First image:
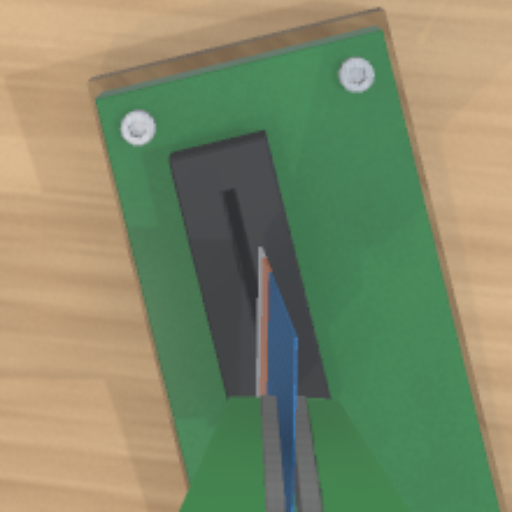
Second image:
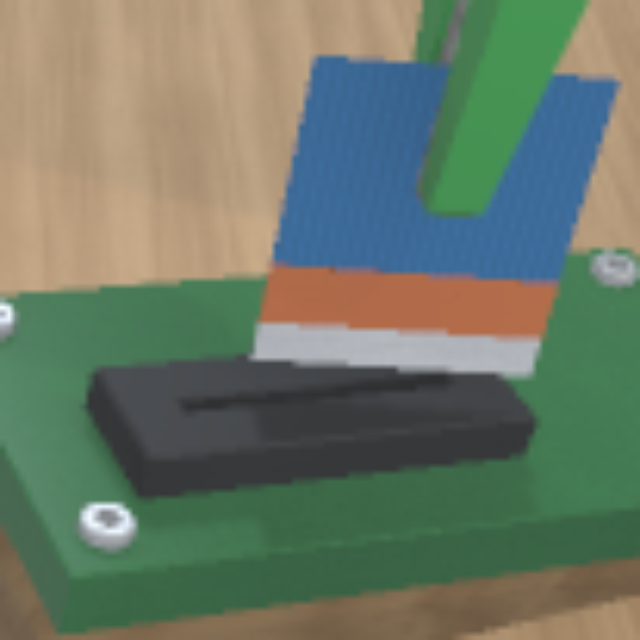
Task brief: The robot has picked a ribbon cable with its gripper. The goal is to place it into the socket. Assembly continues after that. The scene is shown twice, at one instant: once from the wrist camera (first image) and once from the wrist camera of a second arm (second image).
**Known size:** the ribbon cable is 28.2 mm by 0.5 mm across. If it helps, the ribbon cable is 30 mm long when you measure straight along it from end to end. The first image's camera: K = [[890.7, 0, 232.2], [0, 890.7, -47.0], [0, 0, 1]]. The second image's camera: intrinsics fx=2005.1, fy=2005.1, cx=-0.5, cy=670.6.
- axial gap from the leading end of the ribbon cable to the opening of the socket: 2.8 mm
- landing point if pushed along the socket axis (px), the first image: (258, 338)
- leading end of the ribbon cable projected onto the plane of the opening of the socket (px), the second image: (384, 390)
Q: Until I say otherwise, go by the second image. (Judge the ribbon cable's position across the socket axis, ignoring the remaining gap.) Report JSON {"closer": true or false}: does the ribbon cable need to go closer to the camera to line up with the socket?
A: {"closer": true}
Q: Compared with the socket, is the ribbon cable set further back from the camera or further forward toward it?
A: Further back
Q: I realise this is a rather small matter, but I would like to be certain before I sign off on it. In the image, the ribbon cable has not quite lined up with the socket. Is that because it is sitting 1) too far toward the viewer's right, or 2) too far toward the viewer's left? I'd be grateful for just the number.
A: 1
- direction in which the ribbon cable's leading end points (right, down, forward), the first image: [-0.10, 0.00, 1.00]
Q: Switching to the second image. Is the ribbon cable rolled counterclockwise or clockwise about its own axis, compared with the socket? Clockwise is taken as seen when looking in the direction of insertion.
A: clockwise
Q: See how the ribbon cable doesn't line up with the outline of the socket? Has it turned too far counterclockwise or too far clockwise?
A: clockwise
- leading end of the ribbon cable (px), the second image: (391, 366)
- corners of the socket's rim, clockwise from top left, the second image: (178, 399), (445, 373), (453, 384), (185, 410)
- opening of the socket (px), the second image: (319, 391)
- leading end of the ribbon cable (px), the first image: (258, 347)
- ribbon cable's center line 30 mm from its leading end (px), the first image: (293, 468)
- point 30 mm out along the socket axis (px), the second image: (401, 112)
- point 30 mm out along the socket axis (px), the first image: (255, 395)
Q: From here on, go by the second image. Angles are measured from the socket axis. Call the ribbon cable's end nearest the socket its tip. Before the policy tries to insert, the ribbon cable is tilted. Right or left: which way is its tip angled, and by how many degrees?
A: Right, 3 degrees
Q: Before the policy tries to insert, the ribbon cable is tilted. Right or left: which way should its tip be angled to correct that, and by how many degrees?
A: Left, 3 degrees
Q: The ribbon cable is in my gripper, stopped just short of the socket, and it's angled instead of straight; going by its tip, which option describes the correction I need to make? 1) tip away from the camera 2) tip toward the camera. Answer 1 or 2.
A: 1
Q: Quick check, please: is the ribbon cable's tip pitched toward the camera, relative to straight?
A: Yes
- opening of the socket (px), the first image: (252, 290)
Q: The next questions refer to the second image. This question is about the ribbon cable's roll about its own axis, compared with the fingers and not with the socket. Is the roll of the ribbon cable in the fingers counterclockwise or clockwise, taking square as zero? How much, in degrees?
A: 0 deg
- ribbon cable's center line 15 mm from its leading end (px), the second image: (428, 224)
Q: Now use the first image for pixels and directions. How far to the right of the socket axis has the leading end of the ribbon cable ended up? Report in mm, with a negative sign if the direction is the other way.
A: 0.6
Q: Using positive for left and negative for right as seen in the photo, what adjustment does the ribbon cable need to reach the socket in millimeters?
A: +0.6 mm
